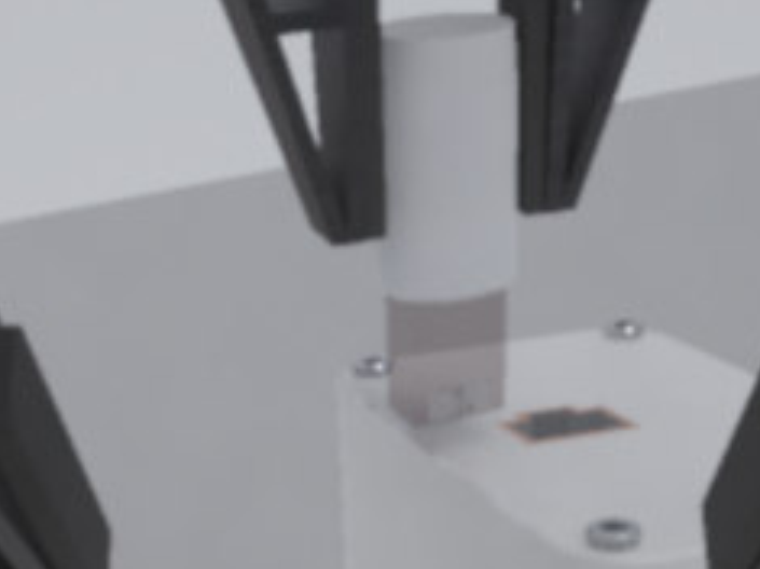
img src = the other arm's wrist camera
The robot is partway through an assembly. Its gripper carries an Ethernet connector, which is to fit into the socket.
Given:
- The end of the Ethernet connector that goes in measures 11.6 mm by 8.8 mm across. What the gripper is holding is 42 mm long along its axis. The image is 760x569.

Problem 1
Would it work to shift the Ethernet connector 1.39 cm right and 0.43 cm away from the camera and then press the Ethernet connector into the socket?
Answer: No. Swing the Ethernet connector's back end 5° away from the camera, pivoting on its leading end. Turn it 4° clockwise, as seen from its back end. Then make that move, and slide it straight in.

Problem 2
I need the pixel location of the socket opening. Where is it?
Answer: [567, 425]

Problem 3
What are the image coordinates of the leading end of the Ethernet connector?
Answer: [446, 409]

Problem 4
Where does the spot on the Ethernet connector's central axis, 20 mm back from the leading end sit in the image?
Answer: [444, 237]

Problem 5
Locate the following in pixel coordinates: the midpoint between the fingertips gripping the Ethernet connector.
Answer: [443, 218]

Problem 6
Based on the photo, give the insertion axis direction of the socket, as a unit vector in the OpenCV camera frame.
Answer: [0.05, 0.88, 0.46]

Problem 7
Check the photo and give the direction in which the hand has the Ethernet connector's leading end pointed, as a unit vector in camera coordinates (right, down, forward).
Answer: [0.06, 0.84, 0.54]

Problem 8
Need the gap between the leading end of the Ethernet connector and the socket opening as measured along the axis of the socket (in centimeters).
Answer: 0.35

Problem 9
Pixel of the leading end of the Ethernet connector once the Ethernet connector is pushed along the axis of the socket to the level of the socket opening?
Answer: [447, 438]
